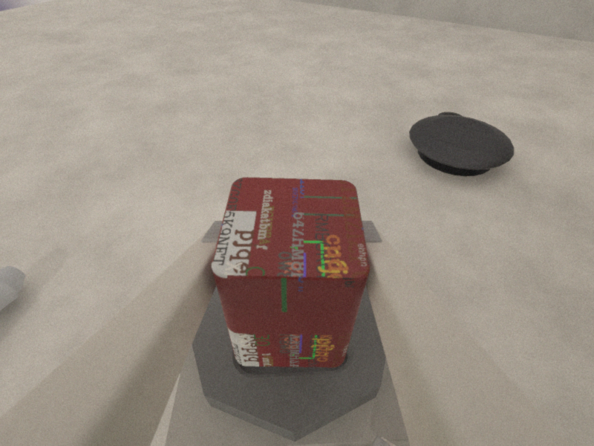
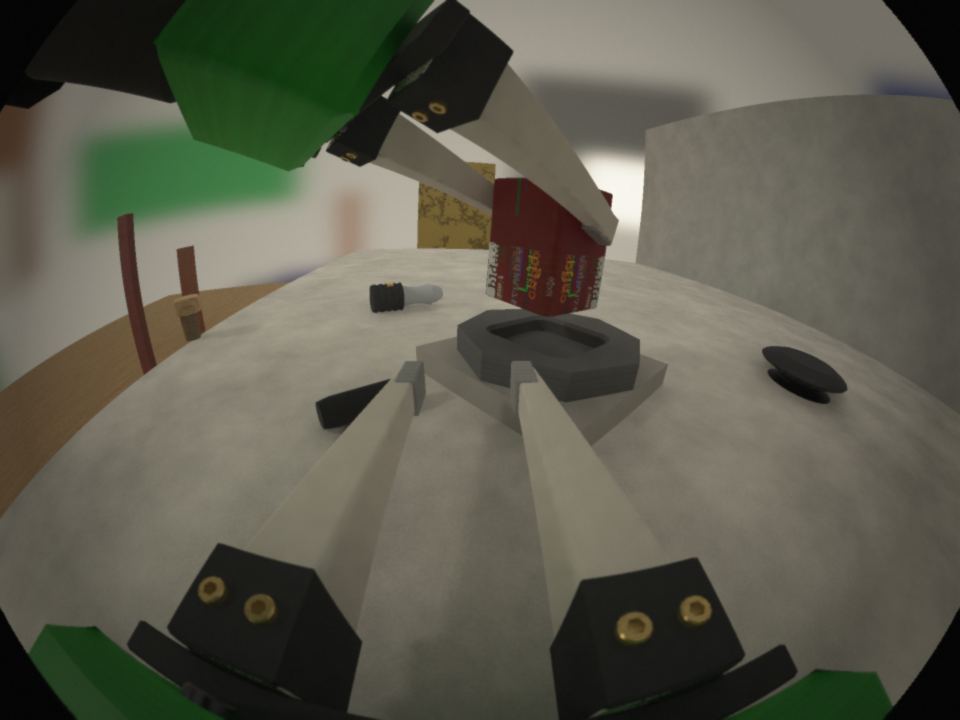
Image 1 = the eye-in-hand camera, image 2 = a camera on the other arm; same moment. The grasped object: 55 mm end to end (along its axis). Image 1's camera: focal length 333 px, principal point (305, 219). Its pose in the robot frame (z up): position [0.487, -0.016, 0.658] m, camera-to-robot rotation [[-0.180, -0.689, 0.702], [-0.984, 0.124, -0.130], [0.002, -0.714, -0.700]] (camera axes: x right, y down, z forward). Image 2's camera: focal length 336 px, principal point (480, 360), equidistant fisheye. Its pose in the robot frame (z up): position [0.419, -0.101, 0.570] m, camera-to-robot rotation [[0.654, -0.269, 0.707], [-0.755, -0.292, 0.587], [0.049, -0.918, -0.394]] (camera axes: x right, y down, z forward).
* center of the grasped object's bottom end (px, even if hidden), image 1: (291, 316)
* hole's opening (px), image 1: (292, 317)
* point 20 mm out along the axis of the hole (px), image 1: (291, 293)
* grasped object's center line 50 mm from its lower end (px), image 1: (292, 231)
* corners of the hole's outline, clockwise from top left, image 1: (244, 276), (338, 273), (351, 367), (235, 373)
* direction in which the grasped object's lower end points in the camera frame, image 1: [-0.04, 0.71, 0.70]
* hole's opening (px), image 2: (549, 333)
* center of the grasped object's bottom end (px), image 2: (541, 300)
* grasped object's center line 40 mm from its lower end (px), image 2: (551, 216)
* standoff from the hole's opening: 18.1 mm
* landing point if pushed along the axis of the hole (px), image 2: (538, 336)
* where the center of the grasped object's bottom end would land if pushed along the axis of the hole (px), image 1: (292, 337)
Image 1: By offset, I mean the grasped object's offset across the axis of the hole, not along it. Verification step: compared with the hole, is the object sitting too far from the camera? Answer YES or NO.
NO
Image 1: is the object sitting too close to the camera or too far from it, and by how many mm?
too close to the camera, 9.5 mm
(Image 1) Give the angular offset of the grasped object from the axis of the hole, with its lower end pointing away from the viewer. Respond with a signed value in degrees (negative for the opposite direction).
0
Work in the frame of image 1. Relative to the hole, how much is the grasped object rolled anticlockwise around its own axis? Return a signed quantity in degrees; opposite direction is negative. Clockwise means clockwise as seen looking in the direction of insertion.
-3
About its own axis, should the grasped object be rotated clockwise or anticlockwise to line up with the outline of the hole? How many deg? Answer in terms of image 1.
anticlockwise, 3°
